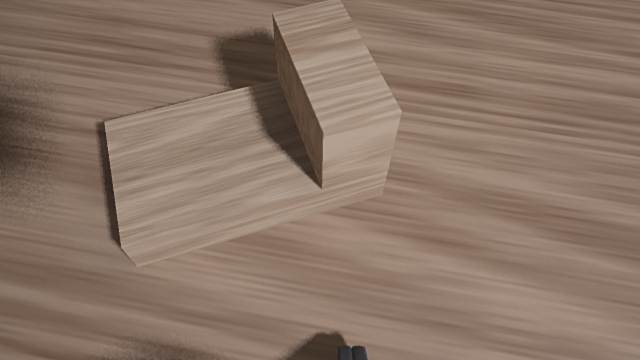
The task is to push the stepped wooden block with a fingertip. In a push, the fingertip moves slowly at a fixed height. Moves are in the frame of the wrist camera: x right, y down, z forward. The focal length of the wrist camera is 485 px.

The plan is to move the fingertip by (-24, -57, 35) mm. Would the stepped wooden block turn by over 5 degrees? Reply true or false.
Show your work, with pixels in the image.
The push goes from (351, 354) to (280, 166).
In the image, it goes mostly up.
The center of mass is at (272, 137). Projected to the push's height, it's at (274, 152).
The push's line passes through the center of mass.
Pushing up, through the center of mass, slides it with almost no turn.
Answer: false
